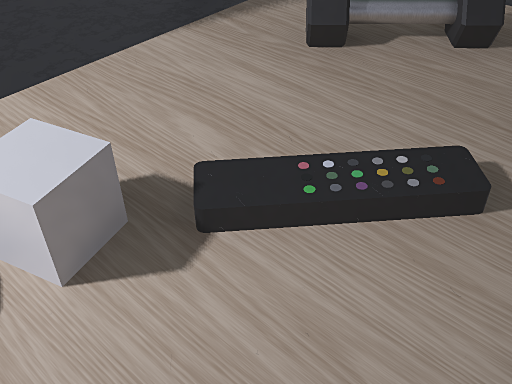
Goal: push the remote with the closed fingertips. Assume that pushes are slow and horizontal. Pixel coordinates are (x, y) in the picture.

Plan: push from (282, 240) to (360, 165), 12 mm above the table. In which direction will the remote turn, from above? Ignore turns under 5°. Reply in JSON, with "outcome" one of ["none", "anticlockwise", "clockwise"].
{"outcome": "none"}
